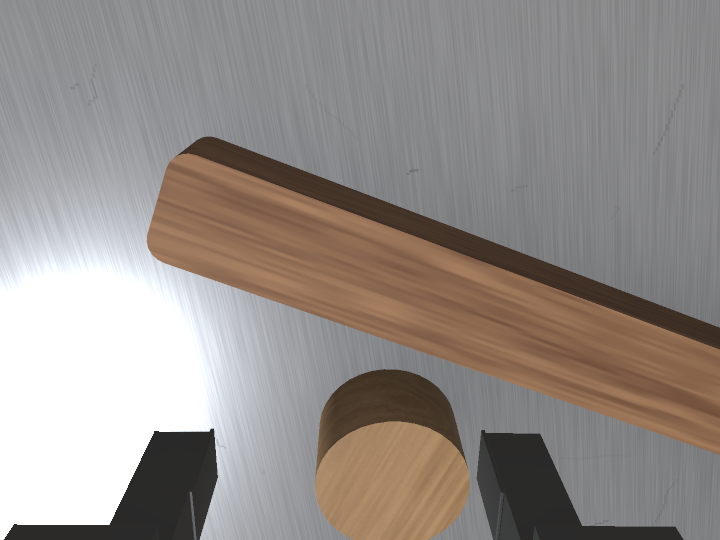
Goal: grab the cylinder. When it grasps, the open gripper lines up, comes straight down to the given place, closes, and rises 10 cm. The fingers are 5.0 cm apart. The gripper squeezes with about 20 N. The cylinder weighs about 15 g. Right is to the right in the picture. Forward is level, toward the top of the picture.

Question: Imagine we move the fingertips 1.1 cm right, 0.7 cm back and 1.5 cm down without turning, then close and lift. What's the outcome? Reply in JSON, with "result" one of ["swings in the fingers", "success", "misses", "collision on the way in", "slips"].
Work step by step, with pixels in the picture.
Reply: Open fingertips: [281, 438] and [512, 439]
Their height above the table: 3.1 cm
Way in: clear.
Between the pads: nothing. They close 0.8 cm short of it.
Answer: {"result": "misses"}

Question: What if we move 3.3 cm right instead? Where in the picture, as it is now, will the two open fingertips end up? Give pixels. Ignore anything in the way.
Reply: [390, 451] and [651, 453]

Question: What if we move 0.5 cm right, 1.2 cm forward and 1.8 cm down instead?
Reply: [252, 352] and [491, 354]
